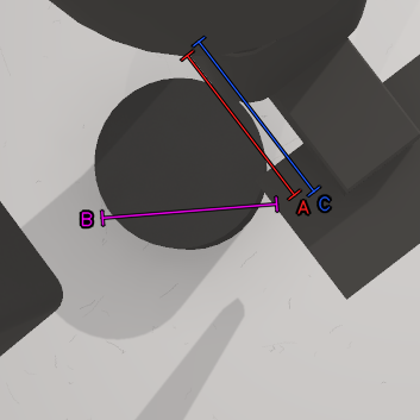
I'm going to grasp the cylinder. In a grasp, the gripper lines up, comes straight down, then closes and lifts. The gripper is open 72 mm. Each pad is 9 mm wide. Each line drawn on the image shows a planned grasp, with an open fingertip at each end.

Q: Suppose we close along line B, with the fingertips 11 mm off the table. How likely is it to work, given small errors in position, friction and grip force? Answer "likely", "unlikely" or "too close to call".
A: likely
